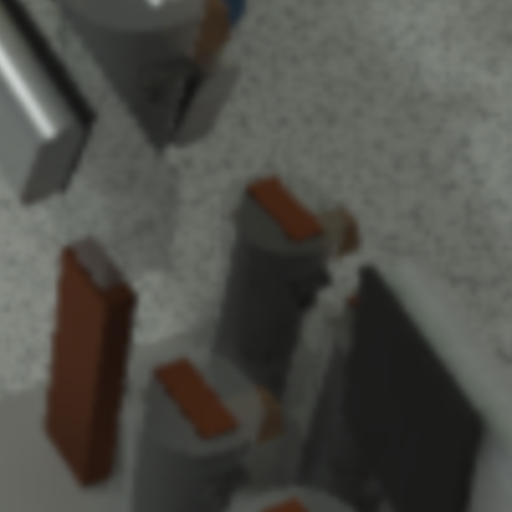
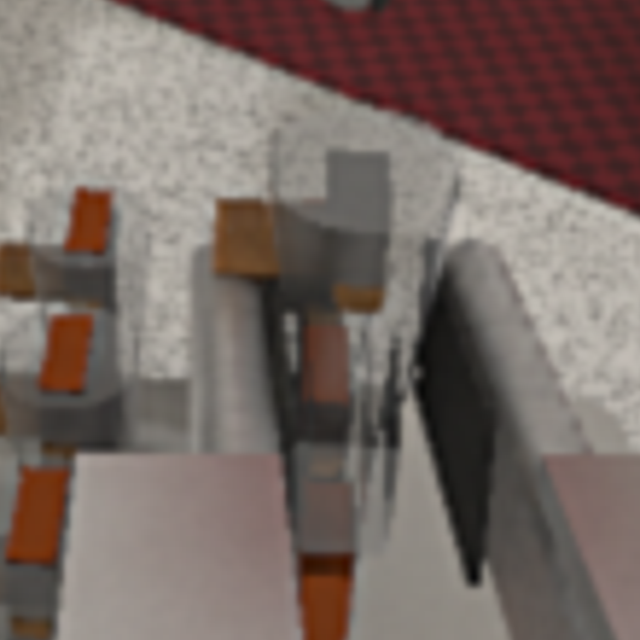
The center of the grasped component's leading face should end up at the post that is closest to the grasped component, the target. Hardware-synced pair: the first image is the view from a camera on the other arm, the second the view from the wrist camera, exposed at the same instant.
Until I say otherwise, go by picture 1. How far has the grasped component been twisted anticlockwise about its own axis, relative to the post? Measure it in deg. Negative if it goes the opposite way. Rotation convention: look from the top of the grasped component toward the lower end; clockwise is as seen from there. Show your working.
Across its lower end, its midline runs from (69,246) to (137,223)
Matched to the post, that would run from (69,246) to (137,223)
So it's rolled about 0°
Answer: 0
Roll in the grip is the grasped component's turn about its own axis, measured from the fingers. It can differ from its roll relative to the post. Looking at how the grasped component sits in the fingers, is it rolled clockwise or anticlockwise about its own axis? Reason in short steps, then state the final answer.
Across its lower end, its midline runs from (69,246) to (137,223)
Square in the fingers, that would run from (70,248) to (135,222)
So it's rolled about 4° clockwise
Answer: Clockwise
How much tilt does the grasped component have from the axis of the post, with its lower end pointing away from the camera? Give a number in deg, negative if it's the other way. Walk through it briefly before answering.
If it were straight, the grasped component would be seen about 46° from end-on
It's seen about 46° from end-on
Its top leans 46 - 46 = 0°
Answer: 0
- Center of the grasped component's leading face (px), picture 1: (103,235)
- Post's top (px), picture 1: (99,270)
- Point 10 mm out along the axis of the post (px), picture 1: (103,232)
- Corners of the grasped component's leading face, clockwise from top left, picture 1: (37,205), (104,183), (172,266), (102,290)
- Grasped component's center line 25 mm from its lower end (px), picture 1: (114,132)
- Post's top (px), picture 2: (328,528)
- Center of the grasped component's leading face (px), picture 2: (332,484)
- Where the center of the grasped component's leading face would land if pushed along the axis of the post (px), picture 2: (328,527)
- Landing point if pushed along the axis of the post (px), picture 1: (99,270)
